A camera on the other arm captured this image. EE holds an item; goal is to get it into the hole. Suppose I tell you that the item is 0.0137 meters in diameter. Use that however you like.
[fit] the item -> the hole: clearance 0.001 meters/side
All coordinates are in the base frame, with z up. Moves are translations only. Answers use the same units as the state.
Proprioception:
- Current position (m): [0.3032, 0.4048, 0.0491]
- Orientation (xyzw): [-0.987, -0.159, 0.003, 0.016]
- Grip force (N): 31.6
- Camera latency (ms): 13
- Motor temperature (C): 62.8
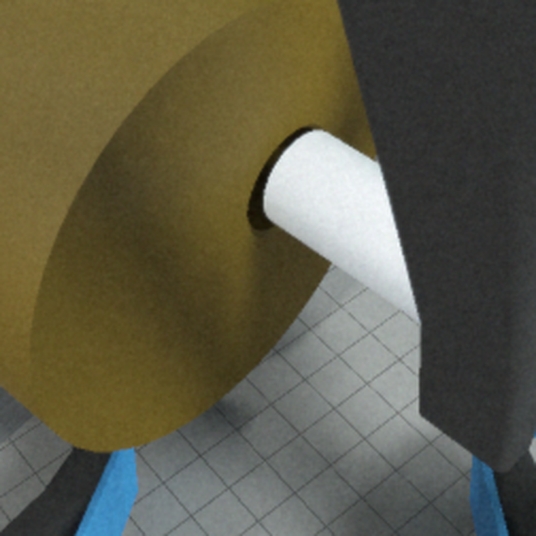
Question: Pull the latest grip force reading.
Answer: 31.6 N
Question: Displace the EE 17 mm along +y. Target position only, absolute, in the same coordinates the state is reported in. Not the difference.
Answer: [0.3032, 0.4218, 0.0491]
